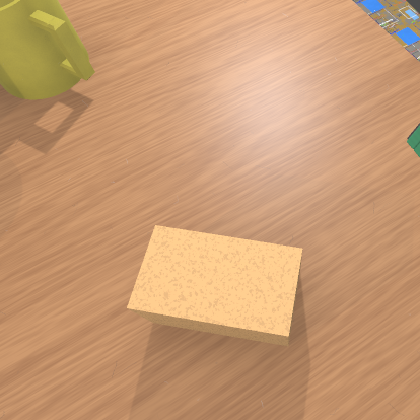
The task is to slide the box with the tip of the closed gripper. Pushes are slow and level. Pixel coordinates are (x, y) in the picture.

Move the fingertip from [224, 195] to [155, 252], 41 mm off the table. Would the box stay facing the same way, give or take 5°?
No.

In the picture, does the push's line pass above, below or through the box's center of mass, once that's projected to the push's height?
Above it

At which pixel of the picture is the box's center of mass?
[223, 287]

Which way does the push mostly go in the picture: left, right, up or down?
left
